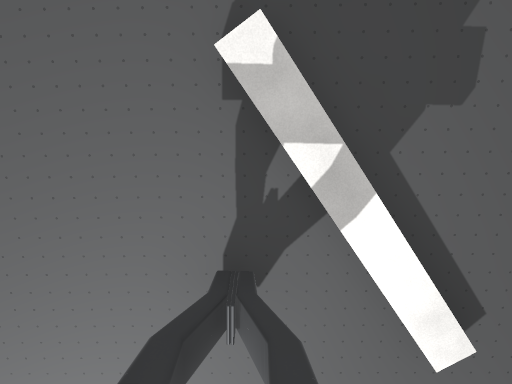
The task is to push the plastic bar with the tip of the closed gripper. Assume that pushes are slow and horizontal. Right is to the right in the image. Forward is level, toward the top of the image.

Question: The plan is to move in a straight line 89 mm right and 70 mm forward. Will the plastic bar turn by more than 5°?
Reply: Yes.
